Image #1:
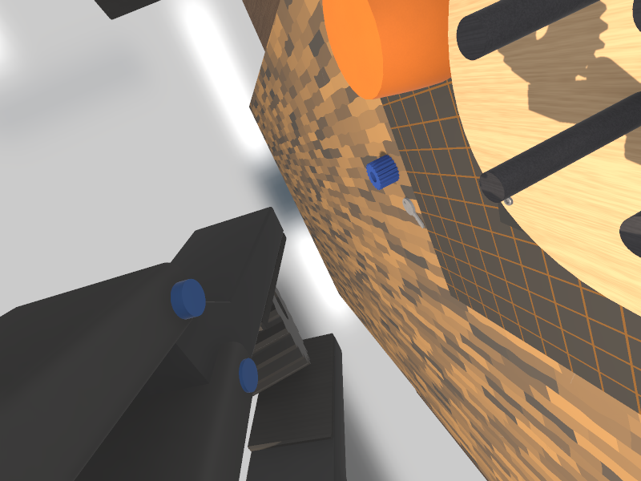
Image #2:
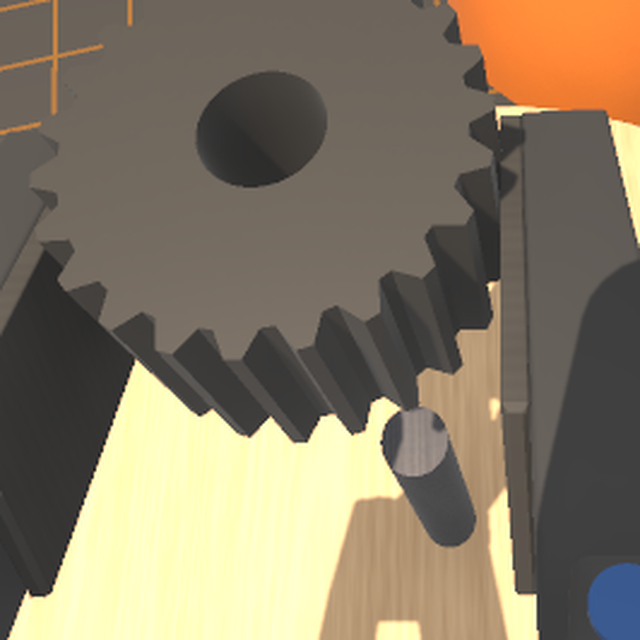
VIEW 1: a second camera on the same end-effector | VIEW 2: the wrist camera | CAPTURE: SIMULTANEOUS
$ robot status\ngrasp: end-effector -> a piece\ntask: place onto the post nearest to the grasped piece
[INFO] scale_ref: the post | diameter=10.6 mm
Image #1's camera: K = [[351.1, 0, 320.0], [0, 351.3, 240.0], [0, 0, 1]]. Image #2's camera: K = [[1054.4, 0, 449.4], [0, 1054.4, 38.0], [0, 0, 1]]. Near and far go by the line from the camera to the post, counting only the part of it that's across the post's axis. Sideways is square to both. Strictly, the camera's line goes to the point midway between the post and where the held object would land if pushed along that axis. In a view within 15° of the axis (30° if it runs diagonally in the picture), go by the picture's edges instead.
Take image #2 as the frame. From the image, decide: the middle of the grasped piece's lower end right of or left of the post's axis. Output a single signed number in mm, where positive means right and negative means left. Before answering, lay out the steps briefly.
Leading end at (317, 241), post at (414, 440)
Gap along the axis ≈ 74.8 mm
Pushed straight on, it lands at (409, 440)
Its miss has a component of 3.8 px left
Scale that way ≈ 6.54 px/mm
Offset = 3.8 / 6.54 = 0.6 mm
So: -0.6
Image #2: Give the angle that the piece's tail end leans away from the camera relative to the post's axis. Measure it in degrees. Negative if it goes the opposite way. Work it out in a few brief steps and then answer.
Leading end at (317, 241)
20 mm back along its center line: (267, 140)
If it were straight, that would be at (270, 141)
The difference has a component of 2.8 px farther from the camera
At about 10.15 px/mm, that's 2.8 / 10.15 = 0.3 mm
Its tail end leans asin(0.3 / 20) = 1° that way, so its leading end points closer to the camera
So: 1
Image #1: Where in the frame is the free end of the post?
(491, 187)
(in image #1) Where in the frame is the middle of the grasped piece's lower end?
(279, 302)
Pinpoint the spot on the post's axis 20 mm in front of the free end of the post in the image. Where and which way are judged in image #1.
(438, 216)
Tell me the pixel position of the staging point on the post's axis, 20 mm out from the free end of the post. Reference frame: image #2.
(397, 403)
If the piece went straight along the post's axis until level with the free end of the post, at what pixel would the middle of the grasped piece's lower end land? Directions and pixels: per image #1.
(491, 189)
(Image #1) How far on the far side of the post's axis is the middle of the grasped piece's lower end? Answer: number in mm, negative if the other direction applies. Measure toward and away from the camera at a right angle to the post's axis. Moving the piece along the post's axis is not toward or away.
0.5
